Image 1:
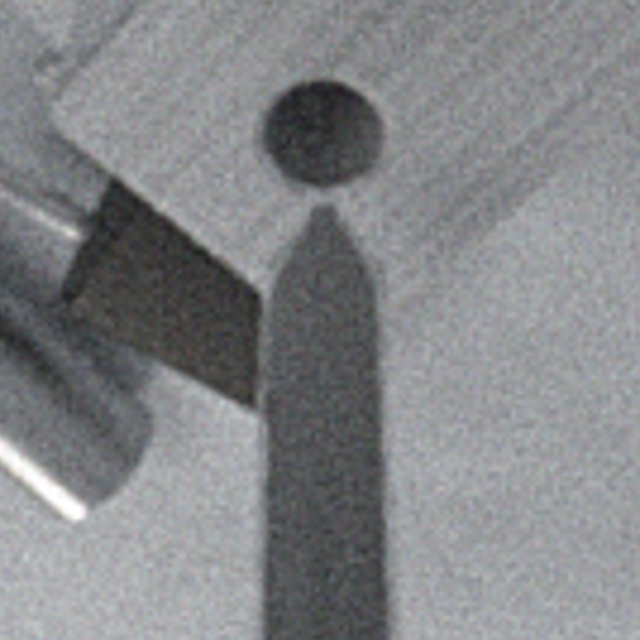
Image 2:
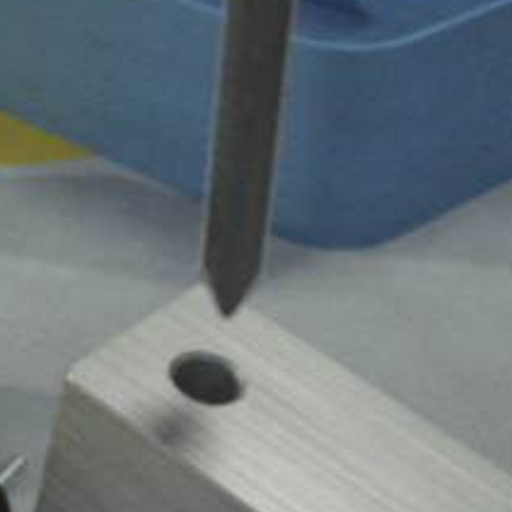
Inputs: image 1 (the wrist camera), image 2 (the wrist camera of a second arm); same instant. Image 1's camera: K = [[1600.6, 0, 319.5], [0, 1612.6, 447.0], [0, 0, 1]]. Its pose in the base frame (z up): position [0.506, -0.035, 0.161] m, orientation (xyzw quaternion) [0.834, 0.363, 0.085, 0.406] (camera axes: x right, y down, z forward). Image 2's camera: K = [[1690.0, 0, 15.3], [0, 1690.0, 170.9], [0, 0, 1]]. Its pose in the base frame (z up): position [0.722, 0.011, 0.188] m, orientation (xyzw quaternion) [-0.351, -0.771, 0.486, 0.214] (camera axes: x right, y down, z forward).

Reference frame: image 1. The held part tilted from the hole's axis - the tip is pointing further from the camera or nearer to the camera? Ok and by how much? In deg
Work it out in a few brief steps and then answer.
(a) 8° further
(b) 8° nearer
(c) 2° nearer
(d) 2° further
If it were straight, the held part would be seen about 31° from end-on
It's seen about 39° from end-on
Its tail end leans 39 - 31 = 8° further from the camera, so its tip points nearer to the camera
Answer: b
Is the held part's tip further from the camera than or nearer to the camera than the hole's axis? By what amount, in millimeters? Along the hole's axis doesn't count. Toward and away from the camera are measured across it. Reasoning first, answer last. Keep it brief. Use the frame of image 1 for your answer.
Image 1: tip at (324, 212), hole at (324, 140)
Image 2: tip at (226, 316), hole at (207, 377)
Let g be the gap along the axis, d the offset away from image 1's camera, and s the offset to the right in image 1
s ≈ 0.0 mm
In image 1 it looks 5.4 mm out along the axis: 0.47 g + 0.88 d = 5.4
In image 2 it looks 9.0 mm out along the axis: 0.78 g - 0.2 d - 0.6 s = 9.0
Solving: g = 11.5 mm, d = 0.0 mm
Answer: 0.0 mm
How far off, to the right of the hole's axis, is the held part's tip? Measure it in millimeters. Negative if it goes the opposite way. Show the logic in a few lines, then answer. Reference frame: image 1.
Tip at (324, 212), hole at (324, 140)
Gap along the axis ≈ 11.6 mm
Pushed straight in, it lands at (324, 139)
Its miss has a component of 0.0 px to the left
Scale that way ≈ 12.06 px/mm
Offset = 0.0 / 12.06 = 0.0 mm
Answer: 0.0
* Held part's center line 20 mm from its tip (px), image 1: (325, 398)
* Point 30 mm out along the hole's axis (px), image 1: (325, 353)
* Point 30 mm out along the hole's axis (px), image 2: (256, 210)
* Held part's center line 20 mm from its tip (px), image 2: (238, 200)
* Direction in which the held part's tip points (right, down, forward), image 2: [-0.01, 0.82, 0.57]
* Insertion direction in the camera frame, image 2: [-0.16, 0.82, 0.56]
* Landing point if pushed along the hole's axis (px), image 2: (208, 377)
